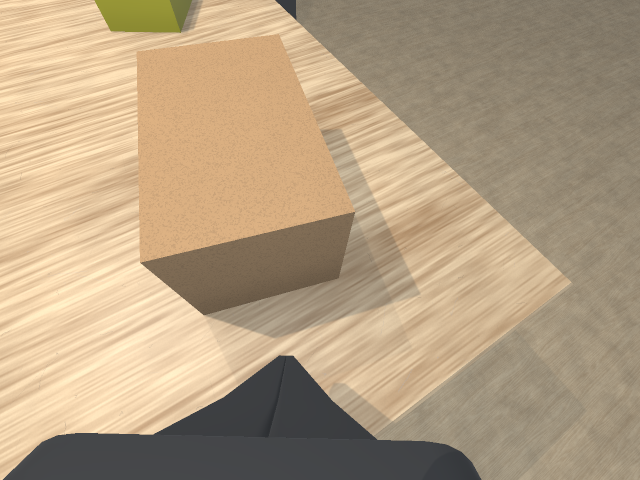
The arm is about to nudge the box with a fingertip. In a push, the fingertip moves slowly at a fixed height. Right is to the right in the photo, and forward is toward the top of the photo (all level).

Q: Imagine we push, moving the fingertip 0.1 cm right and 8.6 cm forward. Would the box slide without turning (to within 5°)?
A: No.

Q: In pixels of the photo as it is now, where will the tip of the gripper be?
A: (296, 200)

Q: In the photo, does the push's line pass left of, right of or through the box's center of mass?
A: Right of it
